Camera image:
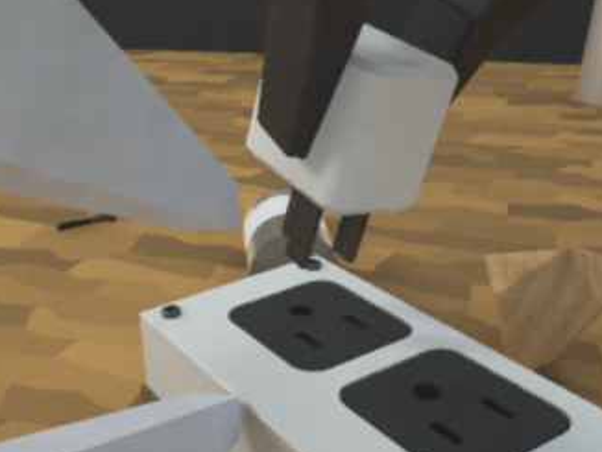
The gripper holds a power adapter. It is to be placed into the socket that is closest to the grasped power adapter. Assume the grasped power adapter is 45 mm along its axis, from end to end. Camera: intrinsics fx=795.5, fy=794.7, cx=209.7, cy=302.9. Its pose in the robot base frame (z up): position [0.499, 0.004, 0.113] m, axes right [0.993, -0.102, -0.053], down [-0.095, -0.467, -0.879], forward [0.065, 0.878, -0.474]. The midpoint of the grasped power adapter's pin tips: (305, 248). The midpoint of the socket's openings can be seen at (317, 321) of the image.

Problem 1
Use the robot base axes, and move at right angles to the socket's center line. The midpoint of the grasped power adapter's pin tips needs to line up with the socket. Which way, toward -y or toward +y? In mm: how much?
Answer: 5 mm -y
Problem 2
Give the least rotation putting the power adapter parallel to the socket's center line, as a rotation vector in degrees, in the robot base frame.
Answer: [-5, -13, 0]
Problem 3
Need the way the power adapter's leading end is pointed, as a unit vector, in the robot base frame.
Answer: [-0.23, 0.08, -0.97]
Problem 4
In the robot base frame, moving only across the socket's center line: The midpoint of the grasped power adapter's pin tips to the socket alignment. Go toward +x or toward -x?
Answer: +x
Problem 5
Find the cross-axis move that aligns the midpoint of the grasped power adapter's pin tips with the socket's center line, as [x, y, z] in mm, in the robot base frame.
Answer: [1.6, -5.5, 0.0]
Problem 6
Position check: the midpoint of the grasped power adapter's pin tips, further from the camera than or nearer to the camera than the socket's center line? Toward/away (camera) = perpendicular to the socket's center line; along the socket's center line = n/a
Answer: further
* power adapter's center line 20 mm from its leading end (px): (330, 162)
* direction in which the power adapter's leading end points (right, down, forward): [-0.19, 0.84, 0.52]
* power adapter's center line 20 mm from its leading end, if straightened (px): (305, 159)
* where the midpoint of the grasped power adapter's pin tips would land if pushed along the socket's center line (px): (305, 310)
